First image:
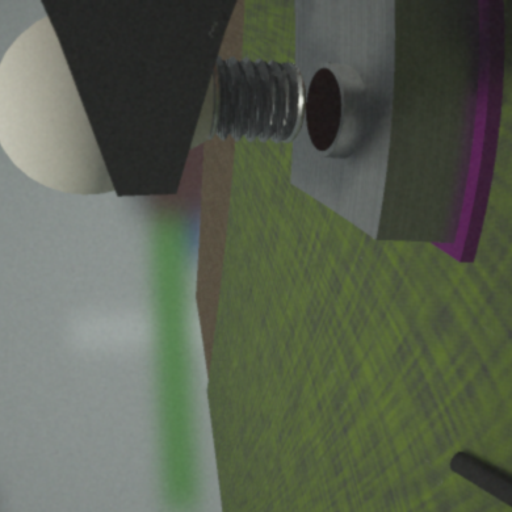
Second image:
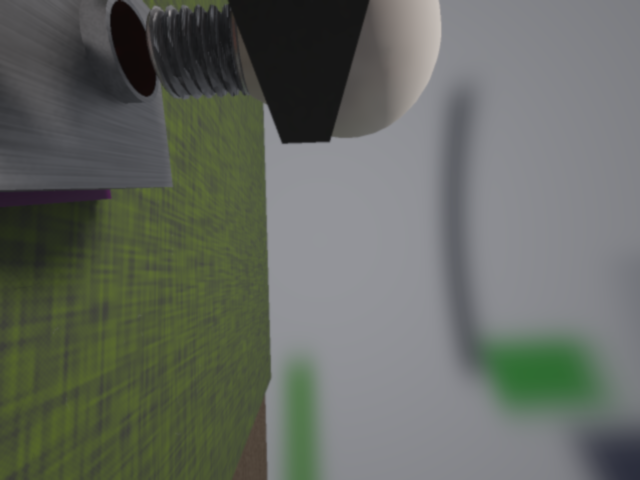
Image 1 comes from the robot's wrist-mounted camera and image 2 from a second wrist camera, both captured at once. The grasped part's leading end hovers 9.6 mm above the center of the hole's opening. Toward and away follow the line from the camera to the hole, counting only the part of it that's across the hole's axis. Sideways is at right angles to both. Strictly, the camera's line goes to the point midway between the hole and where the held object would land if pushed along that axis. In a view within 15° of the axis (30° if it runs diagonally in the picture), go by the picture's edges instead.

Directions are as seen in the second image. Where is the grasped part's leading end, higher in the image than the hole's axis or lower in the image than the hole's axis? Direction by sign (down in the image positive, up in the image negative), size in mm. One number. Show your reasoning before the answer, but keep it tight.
Leading end at [165, 56], hole at [136, 51]
Gap along the axis ≈ 9.6 mm
Pushed straight in, it lands at [135, 56]
Its miss has a component of 5.4 px down in the image
Scale that way ≈ 3.77 px/mm
Offset = 5.4 / 3.77 = 1.4 mm
Answer: 1.4
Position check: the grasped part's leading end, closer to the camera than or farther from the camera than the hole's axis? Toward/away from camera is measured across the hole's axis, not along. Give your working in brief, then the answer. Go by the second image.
The second image: leading end at [165, 56], hole at [136, 51]
The first image: leading end at [290, 103], hole at [322, 109]
Let g be the gap along the axis, d the offset away from the second image's camera, and s the offset downward in the second image
s ≈ 1.4 mm
In the second image it looks 8.1 mm out along the axis: 0.91 g + 0.4 d = 8.1
In the first image it looks -0.9 mm across the axis (down is positive): 0.93 d + 0.37 s = -0.9
Solving: g = 9.6 mm, d = -1.5 mm
Answer: closer
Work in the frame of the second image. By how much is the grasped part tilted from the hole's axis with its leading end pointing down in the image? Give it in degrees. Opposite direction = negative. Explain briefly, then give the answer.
Leading end at [165, 56]
50 mm back along its center line: [321, 48]
If it were straight, that would be at [321, 52]
The difference has a component of 3.5 px up in the image
At about 3.6 px/mm, that's 3.5 / 3.6 = 1.0 mm
Its tail end leans asin(1.0 / 50) = 1° that way, so its leading end points down in the image
Answer: 1
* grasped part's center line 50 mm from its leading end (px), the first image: [121, 98]
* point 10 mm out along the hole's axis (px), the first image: [291, 106]
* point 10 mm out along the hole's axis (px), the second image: [167, 51]
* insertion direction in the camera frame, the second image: [-1.00, 0.04, -0.03]
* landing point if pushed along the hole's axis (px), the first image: [319, 106]
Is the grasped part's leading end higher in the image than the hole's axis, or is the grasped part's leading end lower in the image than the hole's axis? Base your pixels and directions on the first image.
higher
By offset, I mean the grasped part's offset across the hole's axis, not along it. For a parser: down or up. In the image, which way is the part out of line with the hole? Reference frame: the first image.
up
